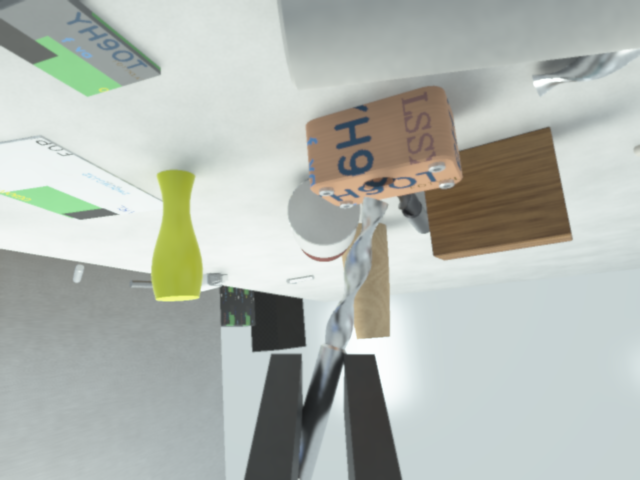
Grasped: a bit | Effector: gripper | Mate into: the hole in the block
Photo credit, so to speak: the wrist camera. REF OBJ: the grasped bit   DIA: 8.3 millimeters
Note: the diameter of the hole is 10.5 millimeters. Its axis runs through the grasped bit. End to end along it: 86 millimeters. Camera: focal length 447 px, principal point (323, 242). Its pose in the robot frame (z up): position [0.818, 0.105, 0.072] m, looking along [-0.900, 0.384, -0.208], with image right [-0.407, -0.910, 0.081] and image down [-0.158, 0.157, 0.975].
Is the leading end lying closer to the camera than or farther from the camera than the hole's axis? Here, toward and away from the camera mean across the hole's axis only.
closer
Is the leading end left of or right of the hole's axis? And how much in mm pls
1.9 mm left
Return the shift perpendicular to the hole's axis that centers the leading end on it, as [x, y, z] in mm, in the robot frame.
[-3.9, -0.9, 0.0]
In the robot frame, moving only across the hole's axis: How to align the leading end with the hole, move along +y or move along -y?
-y
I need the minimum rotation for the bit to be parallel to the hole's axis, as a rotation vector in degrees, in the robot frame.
[20, -6, 0]
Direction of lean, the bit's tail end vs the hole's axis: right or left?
left
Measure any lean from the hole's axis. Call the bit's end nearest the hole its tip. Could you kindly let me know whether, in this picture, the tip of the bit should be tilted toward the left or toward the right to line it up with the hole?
The tip should be tilted toward the left.
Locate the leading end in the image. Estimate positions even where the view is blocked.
(376, 200)
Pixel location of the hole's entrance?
(380, 183)
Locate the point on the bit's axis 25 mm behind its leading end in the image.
(354, 275)
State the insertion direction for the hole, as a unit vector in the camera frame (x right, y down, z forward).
[-0.08, -0.97, 0.21]
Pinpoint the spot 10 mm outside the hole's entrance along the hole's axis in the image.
(383, 212)
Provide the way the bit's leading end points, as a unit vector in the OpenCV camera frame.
[0.28, -0.95, 0.15]
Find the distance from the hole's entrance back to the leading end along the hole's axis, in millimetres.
6.8
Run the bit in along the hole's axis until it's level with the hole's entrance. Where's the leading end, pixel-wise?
(373, 180)
